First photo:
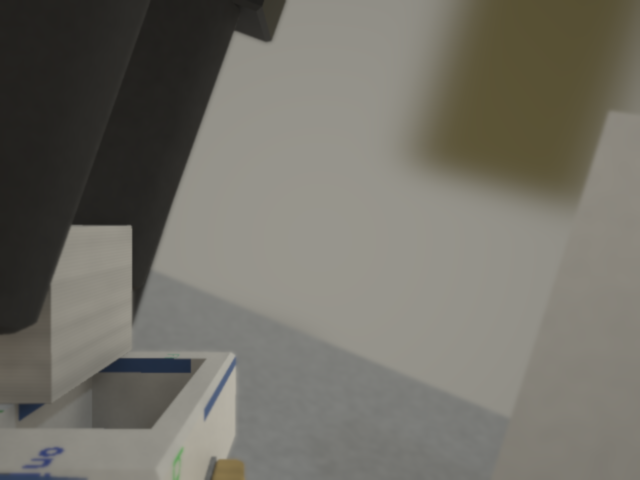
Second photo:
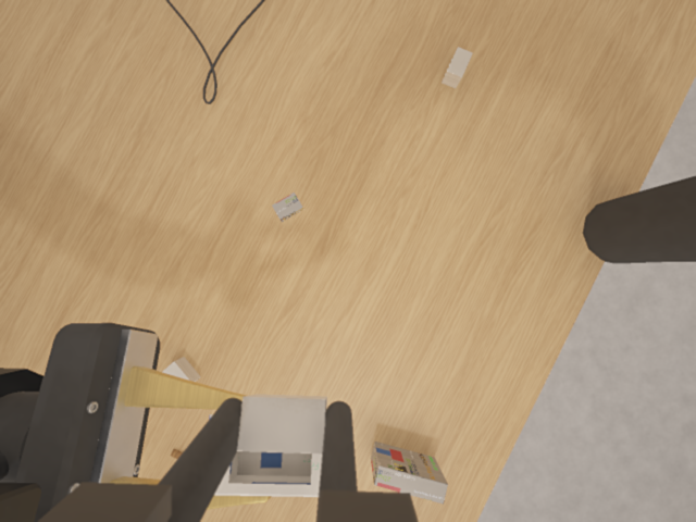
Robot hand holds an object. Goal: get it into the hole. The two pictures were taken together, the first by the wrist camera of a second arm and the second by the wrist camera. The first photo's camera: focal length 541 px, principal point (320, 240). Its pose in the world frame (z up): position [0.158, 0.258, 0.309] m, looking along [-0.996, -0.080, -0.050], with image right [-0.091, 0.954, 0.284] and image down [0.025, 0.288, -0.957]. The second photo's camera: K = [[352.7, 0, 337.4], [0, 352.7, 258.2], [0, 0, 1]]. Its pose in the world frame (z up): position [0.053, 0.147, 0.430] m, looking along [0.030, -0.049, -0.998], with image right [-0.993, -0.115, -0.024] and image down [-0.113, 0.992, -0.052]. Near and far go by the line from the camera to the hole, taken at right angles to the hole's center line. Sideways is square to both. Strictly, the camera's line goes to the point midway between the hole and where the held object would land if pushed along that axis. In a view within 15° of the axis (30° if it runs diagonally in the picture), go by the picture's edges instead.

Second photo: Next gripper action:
Shift the object 7.6 mm left and 14.8 mm down in the image. Then push it straight in.
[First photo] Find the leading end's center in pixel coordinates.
(43, 371)
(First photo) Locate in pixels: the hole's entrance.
(115, 386)
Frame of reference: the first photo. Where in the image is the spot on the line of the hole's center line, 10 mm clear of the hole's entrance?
(115, 322)
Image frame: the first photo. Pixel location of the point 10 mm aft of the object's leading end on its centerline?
(42, 313)
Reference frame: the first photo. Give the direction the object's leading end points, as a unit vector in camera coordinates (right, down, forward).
[-0.01, 1.00, 0.03]
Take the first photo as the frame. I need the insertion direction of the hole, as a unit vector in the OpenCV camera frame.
[-0.01, 1.00, 0.03]
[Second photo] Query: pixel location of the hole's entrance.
(271, 455)
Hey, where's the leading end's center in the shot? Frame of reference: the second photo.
(290, 417)
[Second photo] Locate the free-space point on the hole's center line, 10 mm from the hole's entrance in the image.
(267, 460)
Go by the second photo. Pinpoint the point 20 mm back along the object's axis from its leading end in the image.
(284, 423)
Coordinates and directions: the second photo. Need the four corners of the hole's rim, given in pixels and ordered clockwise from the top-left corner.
(234, 427), (312, 428), (310, 484), (228, 483)
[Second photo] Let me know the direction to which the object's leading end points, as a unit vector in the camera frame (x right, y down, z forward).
[0.00, 0.32, 0.95]
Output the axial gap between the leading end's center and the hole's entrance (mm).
0.1 mm
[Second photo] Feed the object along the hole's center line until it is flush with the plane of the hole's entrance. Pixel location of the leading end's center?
(290, 417)
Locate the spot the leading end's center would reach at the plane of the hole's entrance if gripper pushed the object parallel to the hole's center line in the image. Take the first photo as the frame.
(43, 372)
